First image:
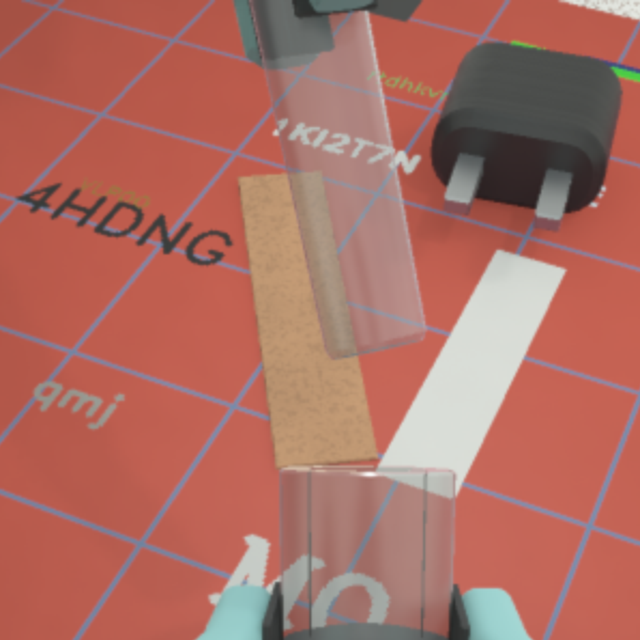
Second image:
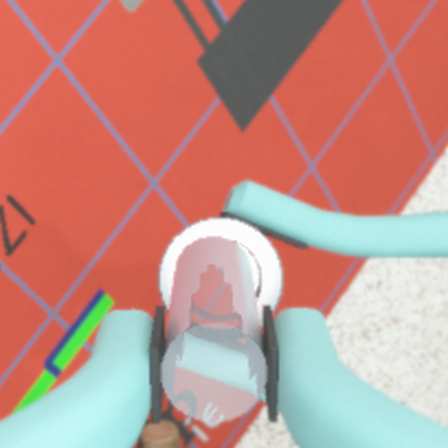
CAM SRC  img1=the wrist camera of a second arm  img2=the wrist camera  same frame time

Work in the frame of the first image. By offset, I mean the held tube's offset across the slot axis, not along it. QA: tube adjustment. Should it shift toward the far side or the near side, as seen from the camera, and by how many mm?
Near side, 1.8 mm
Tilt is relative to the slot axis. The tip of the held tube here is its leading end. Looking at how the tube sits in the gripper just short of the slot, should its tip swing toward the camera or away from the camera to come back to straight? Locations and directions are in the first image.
Its tip should swing 6° toward the camera.
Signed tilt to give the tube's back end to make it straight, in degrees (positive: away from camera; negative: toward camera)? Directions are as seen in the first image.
+6°
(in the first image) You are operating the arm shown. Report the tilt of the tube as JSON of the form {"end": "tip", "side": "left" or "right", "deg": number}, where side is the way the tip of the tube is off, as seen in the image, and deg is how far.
{"end": "tip", "side": "right", "deg": 13}
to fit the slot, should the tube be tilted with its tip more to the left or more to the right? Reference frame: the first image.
left
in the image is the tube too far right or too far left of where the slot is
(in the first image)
too far right
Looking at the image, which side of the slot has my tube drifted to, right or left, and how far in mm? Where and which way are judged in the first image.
Right, 1.1 mm
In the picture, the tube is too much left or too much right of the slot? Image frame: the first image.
Too much right
